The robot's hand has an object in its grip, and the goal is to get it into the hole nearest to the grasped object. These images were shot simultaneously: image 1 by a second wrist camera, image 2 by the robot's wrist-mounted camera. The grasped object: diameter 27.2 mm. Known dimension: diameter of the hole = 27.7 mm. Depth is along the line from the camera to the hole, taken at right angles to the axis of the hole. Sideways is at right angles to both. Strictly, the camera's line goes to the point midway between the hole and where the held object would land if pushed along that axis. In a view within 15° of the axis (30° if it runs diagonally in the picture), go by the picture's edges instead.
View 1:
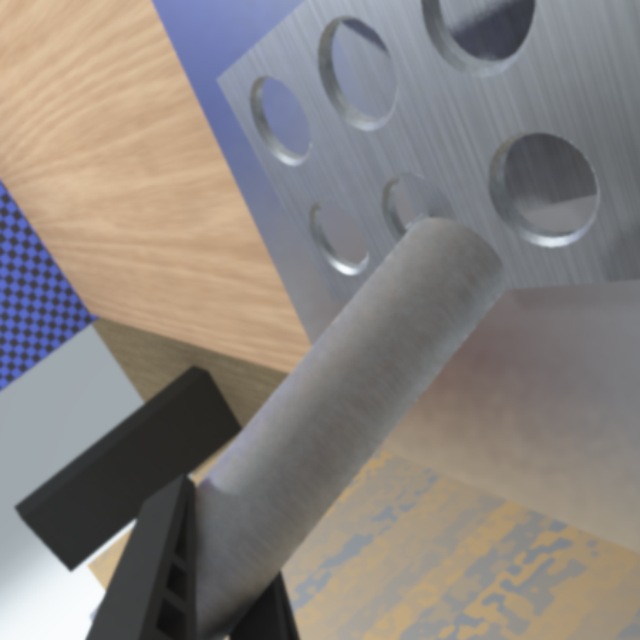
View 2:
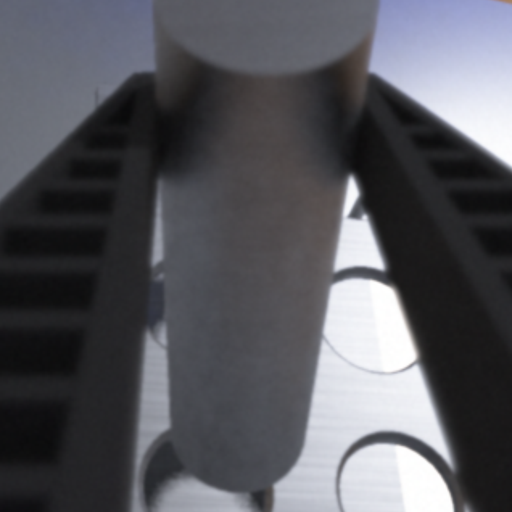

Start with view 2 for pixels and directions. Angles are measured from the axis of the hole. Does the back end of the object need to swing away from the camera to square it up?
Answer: Yes

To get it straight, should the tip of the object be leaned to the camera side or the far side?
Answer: Lean it 5° to the camera side.

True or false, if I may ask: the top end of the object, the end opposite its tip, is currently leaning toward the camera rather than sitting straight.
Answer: True

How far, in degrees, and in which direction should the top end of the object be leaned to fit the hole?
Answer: 10° to the right

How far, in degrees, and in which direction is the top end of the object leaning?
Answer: 10° to the left
